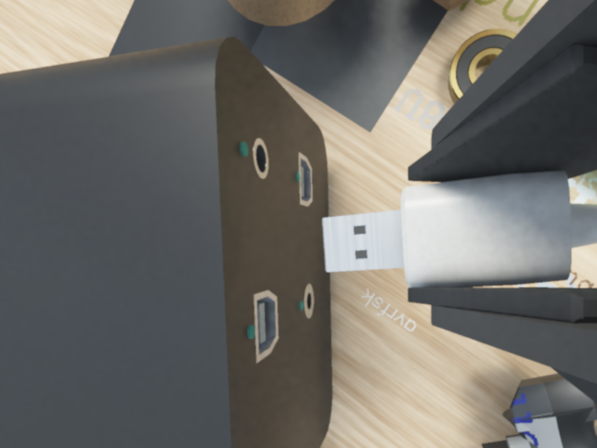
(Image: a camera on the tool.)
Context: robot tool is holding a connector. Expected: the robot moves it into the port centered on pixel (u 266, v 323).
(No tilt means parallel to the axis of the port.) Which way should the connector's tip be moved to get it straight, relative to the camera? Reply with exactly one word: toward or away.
toward
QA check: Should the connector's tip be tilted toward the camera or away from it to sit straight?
The tip should be tilted 6° toward the camera.
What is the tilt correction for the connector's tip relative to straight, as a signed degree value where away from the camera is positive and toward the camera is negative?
-6°
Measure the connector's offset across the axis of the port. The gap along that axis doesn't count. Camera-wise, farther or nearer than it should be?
Nearer
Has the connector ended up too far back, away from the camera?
No
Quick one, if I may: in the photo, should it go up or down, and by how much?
Down, 12.5 mm
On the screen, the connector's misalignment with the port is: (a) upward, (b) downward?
(a) upward
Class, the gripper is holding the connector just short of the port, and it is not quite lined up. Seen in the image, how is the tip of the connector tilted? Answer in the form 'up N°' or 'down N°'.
down 3°
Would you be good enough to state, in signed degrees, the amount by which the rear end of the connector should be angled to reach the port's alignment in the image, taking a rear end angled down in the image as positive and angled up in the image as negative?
+3°
